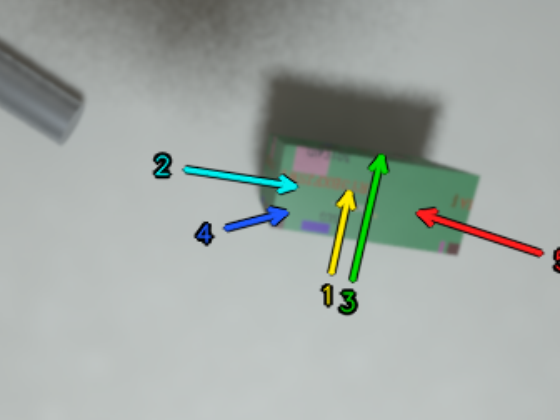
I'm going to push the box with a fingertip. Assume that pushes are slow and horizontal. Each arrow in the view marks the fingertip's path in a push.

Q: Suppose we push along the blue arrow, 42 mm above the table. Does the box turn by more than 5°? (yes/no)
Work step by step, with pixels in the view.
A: The push goes from [226, 228] to [284, 212].
In the view, it goes mostly right.
The center of mass is at [354, 188]. Projected to the push's height, it's at [358, 191].
The push's line passes through the center of mass.
Pushing right, through the center of mass, slides it with almost no turn.
Answer: no
